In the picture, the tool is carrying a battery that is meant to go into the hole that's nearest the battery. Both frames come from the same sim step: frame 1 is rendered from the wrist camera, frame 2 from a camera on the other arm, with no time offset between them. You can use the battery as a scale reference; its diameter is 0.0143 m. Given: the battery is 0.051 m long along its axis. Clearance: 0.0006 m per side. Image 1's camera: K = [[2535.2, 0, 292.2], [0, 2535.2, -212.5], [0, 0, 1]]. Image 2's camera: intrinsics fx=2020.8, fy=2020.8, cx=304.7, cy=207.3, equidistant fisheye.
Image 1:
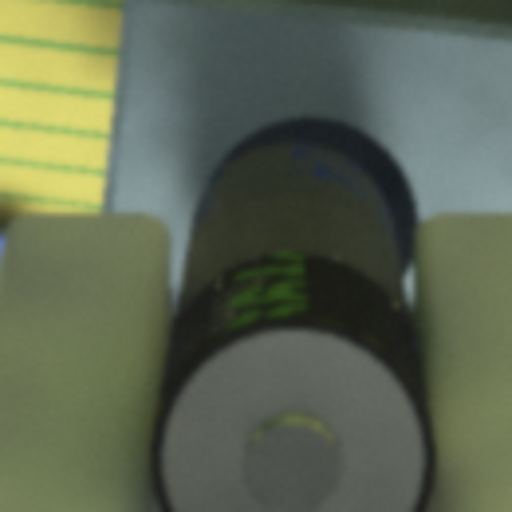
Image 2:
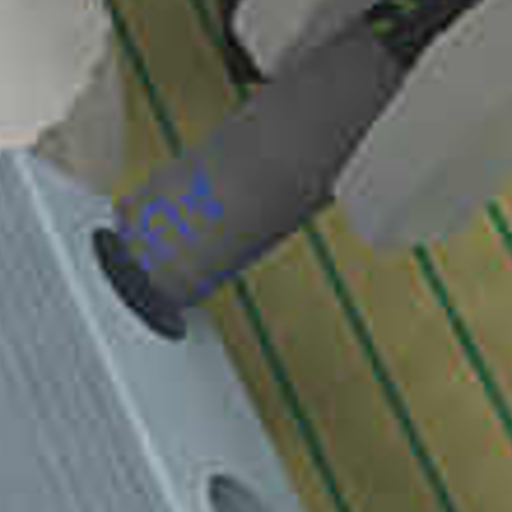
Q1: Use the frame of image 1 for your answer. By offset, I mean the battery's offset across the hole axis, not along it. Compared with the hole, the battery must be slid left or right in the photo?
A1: Right
